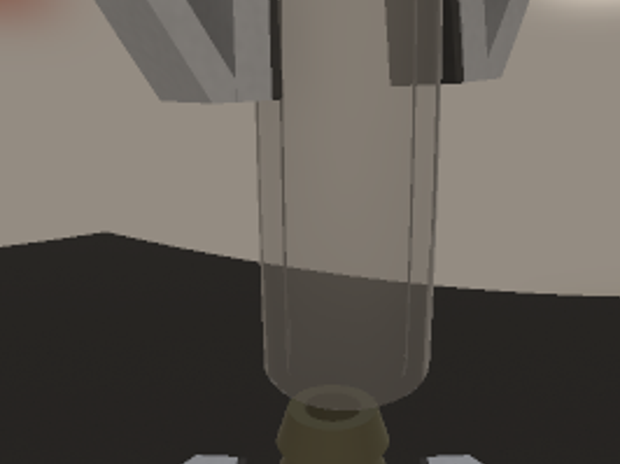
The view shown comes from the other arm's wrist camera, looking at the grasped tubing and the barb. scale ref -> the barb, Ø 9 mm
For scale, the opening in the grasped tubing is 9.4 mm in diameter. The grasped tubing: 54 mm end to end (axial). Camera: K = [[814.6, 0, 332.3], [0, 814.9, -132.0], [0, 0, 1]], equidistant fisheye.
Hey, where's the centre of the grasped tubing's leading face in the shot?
[346, 363]
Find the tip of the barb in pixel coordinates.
[332, 406]
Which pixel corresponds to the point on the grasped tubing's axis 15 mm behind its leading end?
[347, 198]
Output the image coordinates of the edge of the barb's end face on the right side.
[377, 406]
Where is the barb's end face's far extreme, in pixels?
[333, 384]
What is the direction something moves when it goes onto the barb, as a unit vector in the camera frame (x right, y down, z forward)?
[0.00, 1.00, -0.08]
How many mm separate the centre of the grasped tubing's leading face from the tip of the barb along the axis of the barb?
4 mm
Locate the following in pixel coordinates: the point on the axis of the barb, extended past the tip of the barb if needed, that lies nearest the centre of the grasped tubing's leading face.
[332, 369]
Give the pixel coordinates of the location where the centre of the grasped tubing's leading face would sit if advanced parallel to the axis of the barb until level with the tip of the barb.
[346, 400]
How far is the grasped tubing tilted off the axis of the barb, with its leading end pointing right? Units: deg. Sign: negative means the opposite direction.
0
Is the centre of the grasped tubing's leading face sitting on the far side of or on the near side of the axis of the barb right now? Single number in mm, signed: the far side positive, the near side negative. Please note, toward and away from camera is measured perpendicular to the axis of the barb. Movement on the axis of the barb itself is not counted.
+1
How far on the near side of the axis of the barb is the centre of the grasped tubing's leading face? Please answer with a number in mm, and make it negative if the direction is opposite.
-1
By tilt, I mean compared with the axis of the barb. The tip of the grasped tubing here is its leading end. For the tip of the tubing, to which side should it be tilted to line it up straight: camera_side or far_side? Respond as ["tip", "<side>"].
["tip", "camera_side"]
